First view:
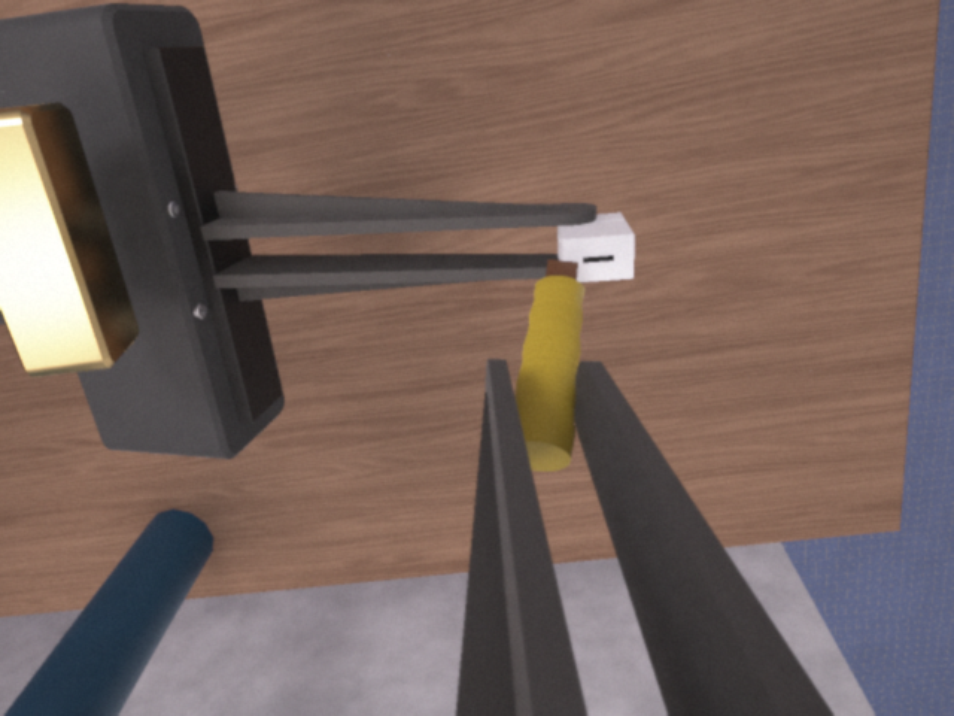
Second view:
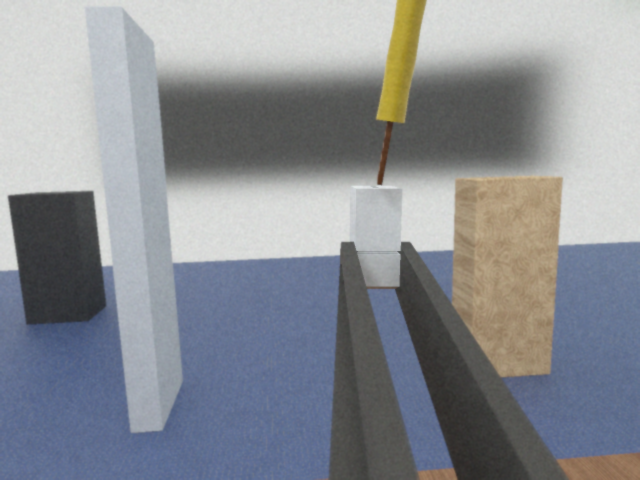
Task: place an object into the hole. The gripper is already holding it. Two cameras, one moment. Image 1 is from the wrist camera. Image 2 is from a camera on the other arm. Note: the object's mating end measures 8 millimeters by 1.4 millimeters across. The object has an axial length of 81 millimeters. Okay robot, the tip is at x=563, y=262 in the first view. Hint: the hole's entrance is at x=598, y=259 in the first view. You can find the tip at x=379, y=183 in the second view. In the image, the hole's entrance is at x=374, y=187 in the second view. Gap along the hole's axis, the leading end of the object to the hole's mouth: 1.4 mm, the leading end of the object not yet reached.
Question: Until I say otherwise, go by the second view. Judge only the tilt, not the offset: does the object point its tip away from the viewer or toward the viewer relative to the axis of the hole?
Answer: away
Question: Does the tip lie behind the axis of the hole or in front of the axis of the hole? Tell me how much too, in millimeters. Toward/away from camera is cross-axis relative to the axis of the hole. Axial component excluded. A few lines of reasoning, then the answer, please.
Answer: The second view: tip at x=379, y=183, hole at x=374, y=187
The first view: tip at x=563, y=262, hole at x=598, y=259
Let g be the gap along the axis, d the offset away from the second view's camera, and s the offset to the right in the second view
s ≈ 1.2 mm
In the second view it looks 1.0 mm out along the axis: 1.0 g + 0.04 d = 1.0
In the first view it looks -8.9 mm across the axis (right is positive): 0.89 d - 0.45 s = -8.9
Solving: g = 1.4 mm, d = -9.4 mm
Final answer: in front, 9.4 mm
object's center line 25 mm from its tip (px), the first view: x=557, y=306
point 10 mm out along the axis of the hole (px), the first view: x=602, y=270
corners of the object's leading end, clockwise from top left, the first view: x=549, y=259, x=577, y=261, x=577, y=266, x=548, y=264
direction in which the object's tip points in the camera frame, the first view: [0.17, -0.55, 0.82]
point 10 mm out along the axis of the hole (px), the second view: x=375, y=150
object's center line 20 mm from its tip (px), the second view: x=393, y=102
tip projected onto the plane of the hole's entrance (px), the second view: x=379, y=188
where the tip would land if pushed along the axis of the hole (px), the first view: x=562, y=261
